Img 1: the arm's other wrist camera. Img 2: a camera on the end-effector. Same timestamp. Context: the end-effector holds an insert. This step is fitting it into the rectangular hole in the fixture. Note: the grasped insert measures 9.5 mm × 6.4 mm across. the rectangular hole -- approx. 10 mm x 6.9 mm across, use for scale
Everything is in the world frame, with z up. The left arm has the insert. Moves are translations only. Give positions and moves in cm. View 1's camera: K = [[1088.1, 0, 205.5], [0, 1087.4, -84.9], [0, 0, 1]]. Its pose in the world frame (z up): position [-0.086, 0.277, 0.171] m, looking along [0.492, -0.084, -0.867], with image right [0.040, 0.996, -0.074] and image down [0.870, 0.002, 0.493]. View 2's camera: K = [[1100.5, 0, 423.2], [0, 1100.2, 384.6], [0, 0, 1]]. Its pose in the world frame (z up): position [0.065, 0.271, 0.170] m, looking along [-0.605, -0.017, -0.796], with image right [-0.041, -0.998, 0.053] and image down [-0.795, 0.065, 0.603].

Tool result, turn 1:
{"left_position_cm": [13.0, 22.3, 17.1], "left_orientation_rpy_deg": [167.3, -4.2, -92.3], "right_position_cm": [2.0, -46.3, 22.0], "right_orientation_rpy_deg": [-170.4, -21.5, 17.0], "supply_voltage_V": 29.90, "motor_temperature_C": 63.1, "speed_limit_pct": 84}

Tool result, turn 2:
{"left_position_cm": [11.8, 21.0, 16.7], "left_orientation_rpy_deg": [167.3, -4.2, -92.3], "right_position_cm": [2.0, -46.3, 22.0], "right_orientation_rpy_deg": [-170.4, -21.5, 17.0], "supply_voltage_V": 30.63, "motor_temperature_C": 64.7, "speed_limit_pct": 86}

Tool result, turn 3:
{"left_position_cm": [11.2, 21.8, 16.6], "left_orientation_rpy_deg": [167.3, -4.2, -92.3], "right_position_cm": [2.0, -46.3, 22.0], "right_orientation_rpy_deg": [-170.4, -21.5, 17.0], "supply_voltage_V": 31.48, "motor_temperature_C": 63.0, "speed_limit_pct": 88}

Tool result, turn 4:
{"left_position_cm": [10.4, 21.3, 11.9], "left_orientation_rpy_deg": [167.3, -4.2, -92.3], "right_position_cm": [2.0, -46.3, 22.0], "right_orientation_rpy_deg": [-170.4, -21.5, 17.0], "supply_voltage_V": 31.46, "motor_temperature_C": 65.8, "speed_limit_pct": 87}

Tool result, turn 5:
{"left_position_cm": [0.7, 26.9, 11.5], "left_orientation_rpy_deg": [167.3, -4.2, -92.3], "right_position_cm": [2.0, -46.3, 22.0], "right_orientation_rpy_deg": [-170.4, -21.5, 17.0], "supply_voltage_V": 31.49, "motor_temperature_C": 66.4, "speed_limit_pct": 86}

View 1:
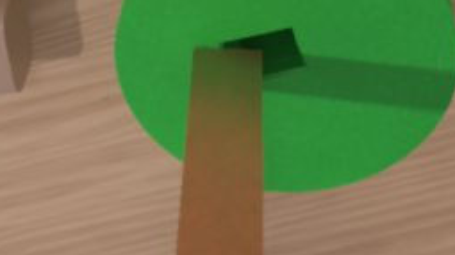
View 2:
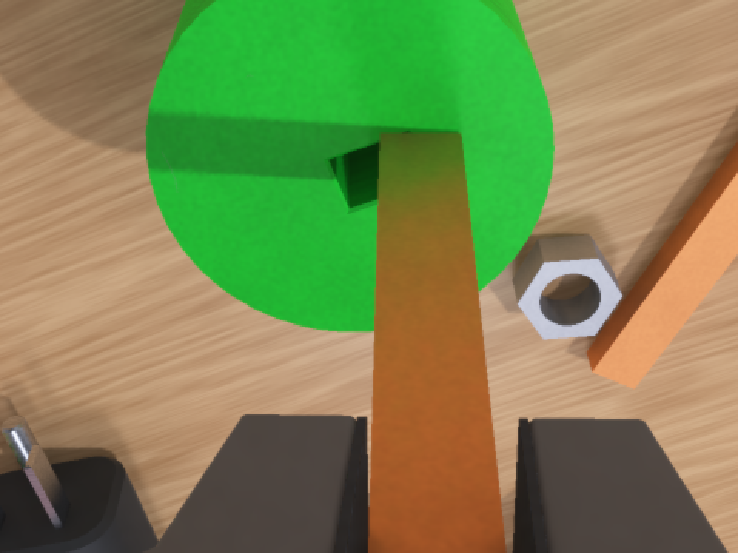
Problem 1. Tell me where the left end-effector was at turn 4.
[10.4, 21.3, 11.9]

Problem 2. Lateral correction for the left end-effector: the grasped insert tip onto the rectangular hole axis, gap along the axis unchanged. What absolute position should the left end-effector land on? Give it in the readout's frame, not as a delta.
[0.5, 27.4, 11.5]

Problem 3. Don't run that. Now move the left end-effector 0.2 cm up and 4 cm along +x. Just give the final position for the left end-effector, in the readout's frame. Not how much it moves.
[4.7, 26.9, 11.7]
